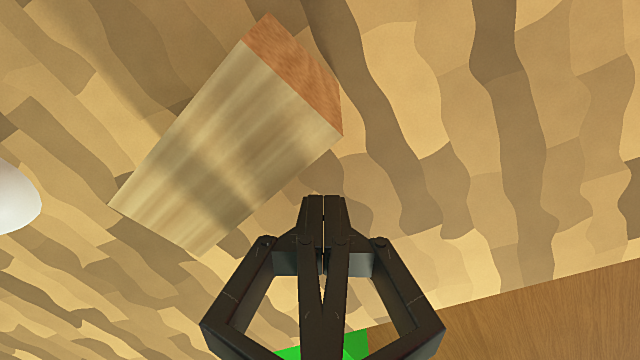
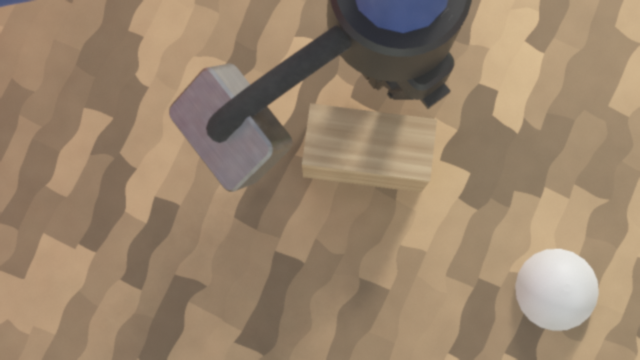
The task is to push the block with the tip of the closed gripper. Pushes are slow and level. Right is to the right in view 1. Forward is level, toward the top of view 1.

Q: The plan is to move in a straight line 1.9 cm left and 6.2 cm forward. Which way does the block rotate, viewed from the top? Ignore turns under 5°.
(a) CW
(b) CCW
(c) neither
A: b

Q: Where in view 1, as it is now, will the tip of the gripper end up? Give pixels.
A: (271, 75)

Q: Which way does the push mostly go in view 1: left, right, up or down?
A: up

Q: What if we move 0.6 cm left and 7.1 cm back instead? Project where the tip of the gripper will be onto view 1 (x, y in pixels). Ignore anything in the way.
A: (313, 299)

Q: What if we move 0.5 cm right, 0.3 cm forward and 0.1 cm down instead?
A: (334, 202)
